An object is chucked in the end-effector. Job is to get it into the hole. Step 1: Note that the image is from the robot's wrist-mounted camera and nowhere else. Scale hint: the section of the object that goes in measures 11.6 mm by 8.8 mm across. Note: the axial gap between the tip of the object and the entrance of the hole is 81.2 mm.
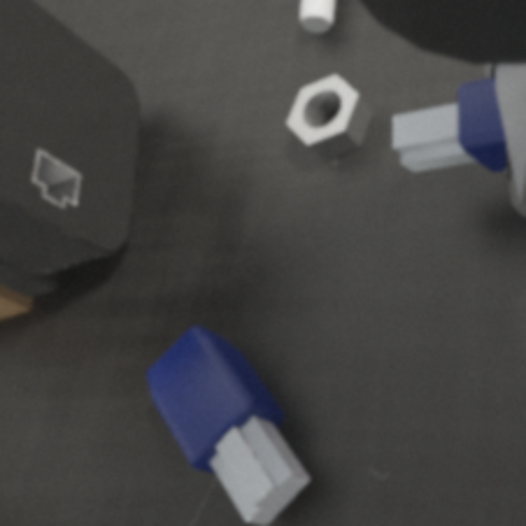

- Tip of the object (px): [407, 141]
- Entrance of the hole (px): [57, 177]
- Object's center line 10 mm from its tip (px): [452, 133]
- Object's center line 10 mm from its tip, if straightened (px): [453, 127]
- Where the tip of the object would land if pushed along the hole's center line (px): [71, 246]
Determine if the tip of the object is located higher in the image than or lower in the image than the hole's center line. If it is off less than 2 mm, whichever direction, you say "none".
Lower
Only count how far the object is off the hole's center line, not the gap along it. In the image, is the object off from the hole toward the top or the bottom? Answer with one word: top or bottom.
bottom
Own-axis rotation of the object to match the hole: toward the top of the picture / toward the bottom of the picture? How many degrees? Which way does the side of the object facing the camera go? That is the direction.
7.5° up
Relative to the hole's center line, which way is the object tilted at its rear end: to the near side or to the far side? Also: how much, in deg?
9.9° to the near side
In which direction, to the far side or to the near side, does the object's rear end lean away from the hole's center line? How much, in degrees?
9.9° to the near side
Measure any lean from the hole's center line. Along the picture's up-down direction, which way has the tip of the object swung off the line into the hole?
Upward
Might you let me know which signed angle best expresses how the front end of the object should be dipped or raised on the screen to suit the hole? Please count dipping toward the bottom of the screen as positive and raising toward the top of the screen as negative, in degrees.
+5.8°
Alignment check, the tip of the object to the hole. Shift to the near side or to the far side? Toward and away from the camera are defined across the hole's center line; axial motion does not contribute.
Far side
